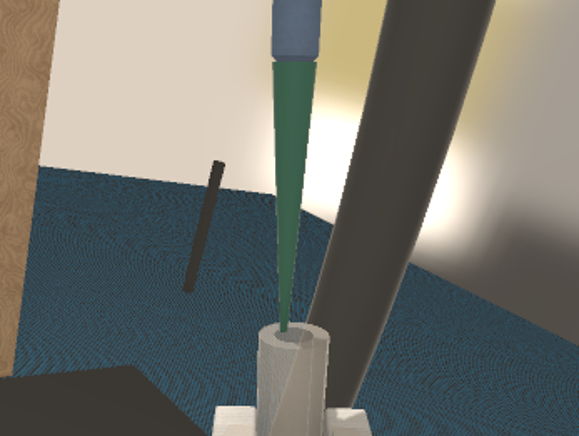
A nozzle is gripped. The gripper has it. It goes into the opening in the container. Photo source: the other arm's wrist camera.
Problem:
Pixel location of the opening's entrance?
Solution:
x=293, y=335

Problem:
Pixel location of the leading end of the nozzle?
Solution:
x=283, y=330

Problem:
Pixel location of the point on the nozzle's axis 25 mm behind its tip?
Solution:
x=288, y=216

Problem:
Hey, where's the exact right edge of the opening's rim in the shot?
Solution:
x=313, y=335

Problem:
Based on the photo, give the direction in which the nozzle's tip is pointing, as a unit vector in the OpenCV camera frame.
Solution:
[-0.01, 0.90, 0.44]

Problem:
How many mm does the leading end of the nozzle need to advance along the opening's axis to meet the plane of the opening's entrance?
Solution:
0.5 mm

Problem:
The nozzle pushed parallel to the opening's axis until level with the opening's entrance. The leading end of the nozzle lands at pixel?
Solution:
x=283, y=333

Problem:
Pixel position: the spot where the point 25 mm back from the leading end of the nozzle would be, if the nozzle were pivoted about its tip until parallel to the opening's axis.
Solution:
x=288, y=216
